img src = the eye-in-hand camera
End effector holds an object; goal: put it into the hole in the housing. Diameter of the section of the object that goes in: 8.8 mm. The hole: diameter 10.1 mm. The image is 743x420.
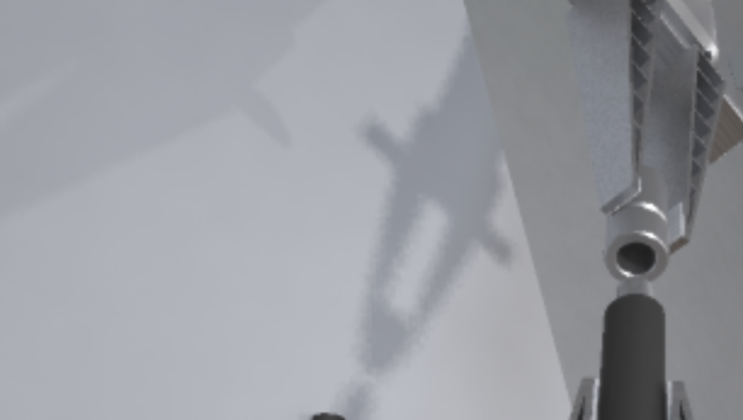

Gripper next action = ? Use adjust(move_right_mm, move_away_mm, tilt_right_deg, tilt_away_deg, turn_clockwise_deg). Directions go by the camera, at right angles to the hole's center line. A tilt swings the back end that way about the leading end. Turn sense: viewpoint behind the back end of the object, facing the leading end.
adjust(0.0, 0.0, 0, 0, 0)
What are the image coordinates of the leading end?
(635, 289)
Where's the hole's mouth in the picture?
(635, 259)
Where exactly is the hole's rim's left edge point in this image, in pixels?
(616, 259)
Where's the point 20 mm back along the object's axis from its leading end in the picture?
(633, 346)
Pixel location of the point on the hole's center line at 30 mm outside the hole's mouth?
(633, 341)
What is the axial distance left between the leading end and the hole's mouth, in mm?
12
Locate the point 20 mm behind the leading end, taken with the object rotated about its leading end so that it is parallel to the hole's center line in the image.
(633, 346)
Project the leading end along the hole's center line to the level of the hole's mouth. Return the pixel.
(635, 259)
